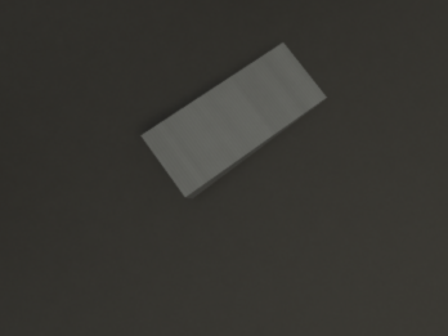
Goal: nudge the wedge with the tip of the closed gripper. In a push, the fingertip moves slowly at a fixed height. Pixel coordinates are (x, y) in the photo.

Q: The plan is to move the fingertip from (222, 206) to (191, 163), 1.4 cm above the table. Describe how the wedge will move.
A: It slides, and turns clockwise by about 20° (seen from above).
